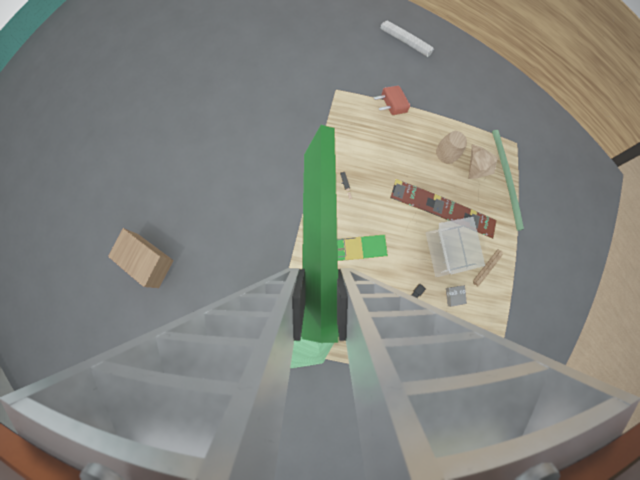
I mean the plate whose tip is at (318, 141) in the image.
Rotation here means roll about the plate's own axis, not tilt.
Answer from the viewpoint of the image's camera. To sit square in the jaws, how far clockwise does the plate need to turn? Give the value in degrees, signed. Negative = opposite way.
-18.7

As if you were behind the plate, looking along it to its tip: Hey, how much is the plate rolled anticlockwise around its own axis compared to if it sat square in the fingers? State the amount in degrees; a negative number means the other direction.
-18.7

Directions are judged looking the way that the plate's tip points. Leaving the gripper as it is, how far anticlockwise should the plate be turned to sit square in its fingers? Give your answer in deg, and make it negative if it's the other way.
18.7

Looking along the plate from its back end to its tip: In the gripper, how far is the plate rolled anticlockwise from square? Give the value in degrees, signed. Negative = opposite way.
-18.7
